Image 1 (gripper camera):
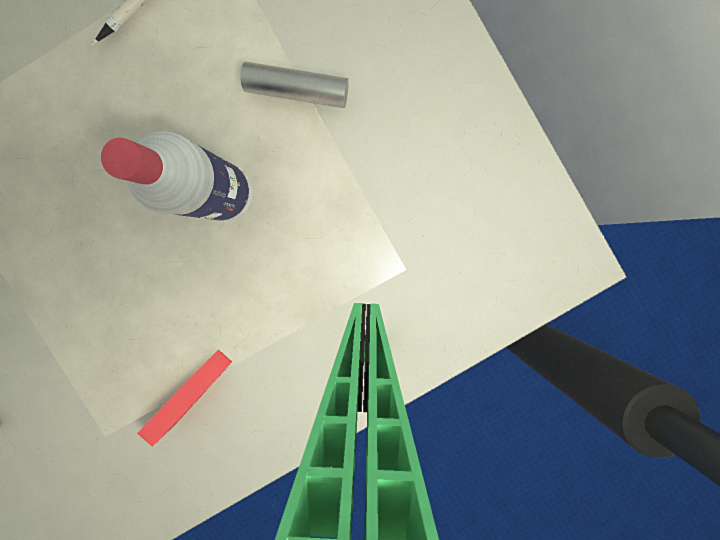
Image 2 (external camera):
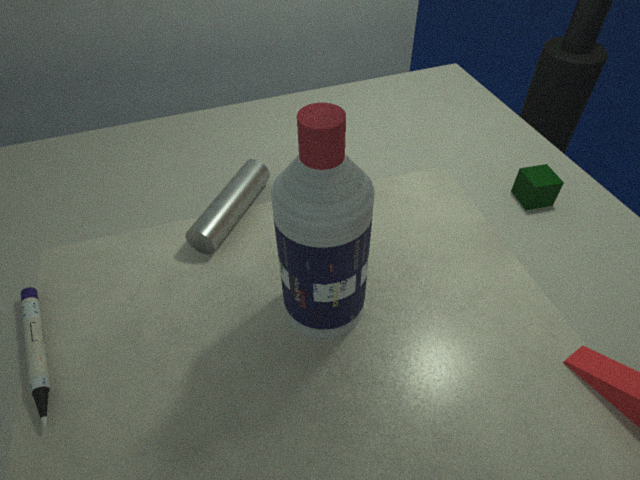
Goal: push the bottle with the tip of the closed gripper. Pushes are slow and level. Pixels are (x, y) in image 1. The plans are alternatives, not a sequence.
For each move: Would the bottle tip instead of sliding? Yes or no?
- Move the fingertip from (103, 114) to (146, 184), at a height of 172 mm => Yes
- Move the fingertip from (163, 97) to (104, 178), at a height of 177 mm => Yes
